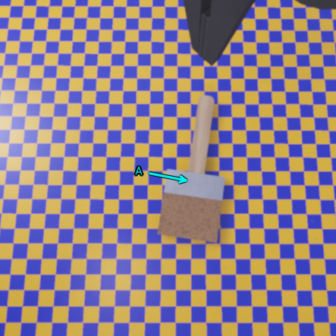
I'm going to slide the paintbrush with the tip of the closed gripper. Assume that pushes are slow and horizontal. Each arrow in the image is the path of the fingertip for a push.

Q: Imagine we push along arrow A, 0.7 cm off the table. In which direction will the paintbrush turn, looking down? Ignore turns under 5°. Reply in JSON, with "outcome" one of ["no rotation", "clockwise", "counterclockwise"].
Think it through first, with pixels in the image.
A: The push goes from (149, 173) to (186, 180).
In the image, it goes mostly right.
The center of mass is at (194, 182).
The push's line passes through the center of mass.
Pushing right, through the center of mass, slides it with almost no turn.
Answer: {"outcome": "no rotation"}
